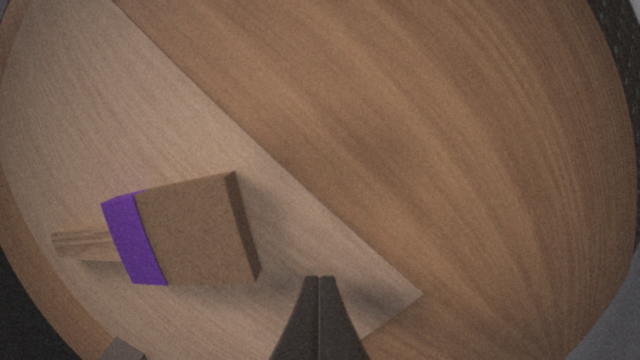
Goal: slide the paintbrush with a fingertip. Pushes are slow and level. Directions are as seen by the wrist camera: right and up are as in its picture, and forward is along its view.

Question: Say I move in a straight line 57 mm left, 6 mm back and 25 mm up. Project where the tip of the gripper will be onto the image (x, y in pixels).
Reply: [178, 222]

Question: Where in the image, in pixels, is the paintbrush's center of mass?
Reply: [129, 239]

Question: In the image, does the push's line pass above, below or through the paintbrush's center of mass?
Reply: Above it

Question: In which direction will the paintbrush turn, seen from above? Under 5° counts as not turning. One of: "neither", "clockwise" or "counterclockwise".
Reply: counterclockwise

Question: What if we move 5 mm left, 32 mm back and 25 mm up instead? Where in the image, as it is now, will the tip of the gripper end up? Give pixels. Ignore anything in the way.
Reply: [299, 250]
